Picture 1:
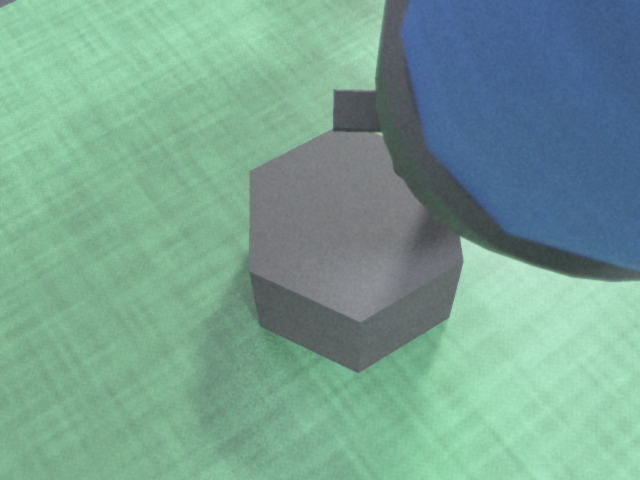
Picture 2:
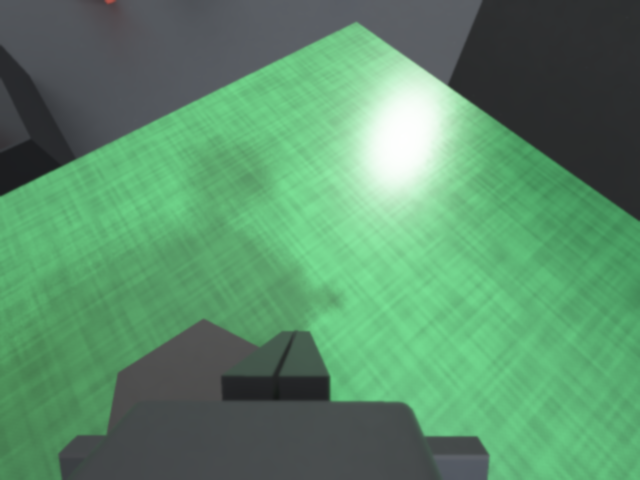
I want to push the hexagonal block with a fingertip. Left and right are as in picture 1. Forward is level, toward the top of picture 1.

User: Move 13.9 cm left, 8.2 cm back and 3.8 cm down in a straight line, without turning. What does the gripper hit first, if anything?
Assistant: The hexagonal block
